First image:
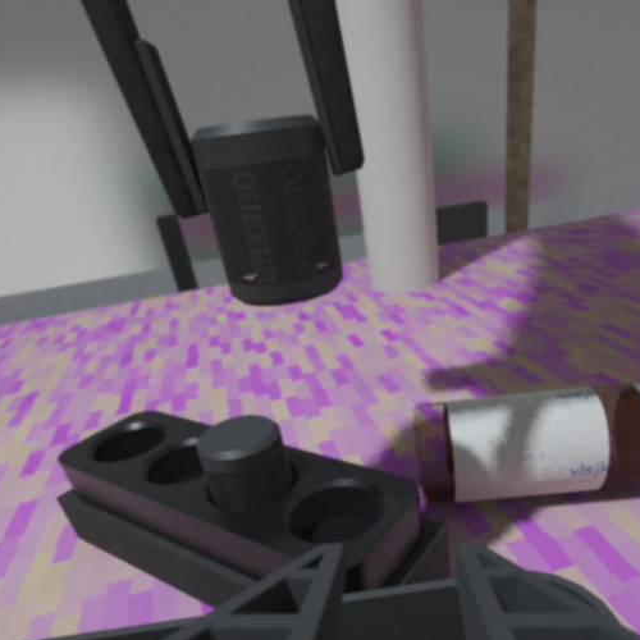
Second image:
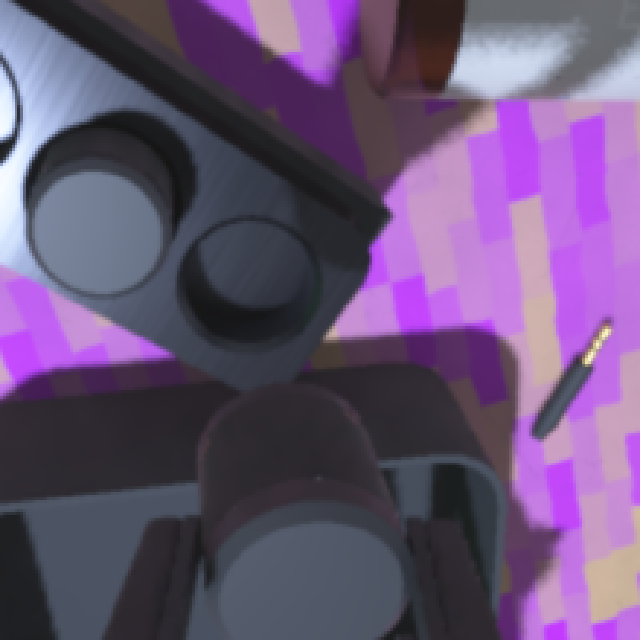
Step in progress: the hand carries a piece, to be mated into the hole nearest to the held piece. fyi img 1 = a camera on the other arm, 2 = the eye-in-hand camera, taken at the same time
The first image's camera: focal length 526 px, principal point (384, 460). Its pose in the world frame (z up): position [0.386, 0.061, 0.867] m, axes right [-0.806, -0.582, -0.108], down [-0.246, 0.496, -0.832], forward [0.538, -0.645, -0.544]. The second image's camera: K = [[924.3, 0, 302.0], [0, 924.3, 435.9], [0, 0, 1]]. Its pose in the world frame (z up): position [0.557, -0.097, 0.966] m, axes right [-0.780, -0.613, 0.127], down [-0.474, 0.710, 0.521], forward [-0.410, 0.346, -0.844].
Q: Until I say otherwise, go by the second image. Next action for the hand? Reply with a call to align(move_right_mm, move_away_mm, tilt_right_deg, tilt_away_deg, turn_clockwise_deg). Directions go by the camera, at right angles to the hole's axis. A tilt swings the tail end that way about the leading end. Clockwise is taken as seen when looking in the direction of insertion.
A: align(0.2, -0.1, 0, 0, 0)
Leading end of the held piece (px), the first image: (289, 291)
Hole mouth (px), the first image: (334, 508)
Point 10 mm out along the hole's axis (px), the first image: (329, 485)
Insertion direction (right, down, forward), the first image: [0.11, 0.83, 0.54]
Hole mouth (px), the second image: (250, 287)
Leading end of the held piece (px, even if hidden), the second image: (282, 452)
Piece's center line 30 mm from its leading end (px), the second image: (304, 560)
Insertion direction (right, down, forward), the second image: [-0.13, -0.52, 0.84]
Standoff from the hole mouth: 74.2 mm
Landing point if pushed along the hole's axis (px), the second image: (249, 288)
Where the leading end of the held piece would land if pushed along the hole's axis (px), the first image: (333, 509)

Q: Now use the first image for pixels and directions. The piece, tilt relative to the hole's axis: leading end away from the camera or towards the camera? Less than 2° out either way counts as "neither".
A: neither
